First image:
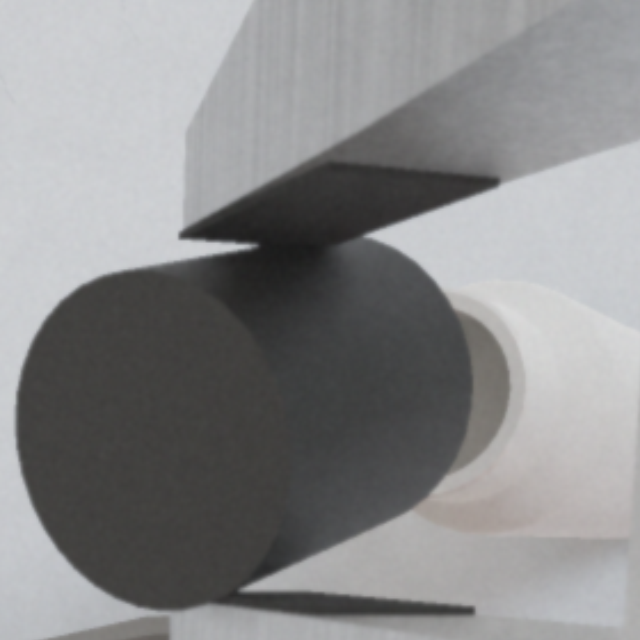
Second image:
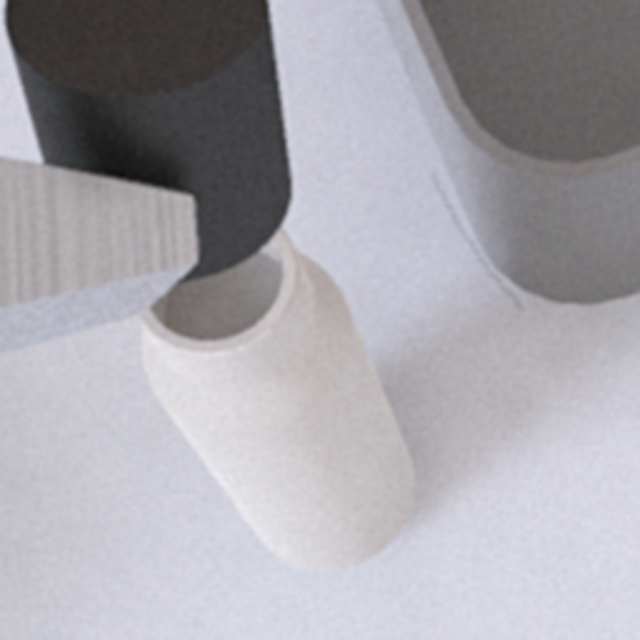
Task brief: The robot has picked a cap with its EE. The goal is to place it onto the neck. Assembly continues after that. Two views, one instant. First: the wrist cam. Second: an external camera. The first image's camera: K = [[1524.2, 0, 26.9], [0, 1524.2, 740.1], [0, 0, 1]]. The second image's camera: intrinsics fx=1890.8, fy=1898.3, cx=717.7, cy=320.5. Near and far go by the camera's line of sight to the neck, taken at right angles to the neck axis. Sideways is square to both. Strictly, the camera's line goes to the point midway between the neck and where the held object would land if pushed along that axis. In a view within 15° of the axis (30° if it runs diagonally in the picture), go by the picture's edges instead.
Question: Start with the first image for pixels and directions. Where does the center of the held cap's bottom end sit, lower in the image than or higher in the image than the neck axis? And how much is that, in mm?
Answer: Lower, 1.0 mm
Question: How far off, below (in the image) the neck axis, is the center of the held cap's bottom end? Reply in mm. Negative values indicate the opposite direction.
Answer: 1.0
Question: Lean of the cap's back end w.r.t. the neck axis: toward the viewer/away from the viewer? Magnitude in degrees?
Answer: Away, 3°
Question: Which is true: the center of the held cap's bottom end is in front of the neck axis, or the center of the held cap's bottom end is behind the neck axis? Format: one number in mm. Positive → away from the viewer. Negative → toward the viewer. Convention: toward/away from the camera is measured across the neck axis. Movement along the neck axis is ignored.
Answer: 0.3
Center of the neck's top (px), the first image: (424, 394)
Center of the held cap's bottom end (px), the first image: (337, 385)
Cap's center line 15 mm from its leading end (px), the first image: (241, 415)
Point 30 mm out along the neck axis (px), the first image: (291, 362)
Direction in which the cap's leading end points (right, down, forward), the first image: [0.65, -0.32, 0.69]
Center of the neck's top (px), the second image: (213, 277)
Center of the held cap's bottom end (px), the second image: (176, 194)
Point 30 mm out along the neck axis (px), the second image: (147, 157)
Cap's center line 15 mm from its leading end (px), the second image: (156, 97)
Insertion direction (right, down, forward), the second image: [-0.02, 0.39, 0.92]
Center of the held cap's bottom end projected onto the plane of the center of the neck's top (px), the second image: (217, 269)
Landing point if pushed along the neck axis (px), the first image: (419, 403)
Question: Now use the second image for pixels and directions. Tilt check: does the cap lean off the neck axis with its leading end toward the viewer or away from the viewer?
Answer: Toward
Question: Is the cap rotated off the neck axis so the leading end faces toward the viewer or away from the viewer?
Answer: Toward
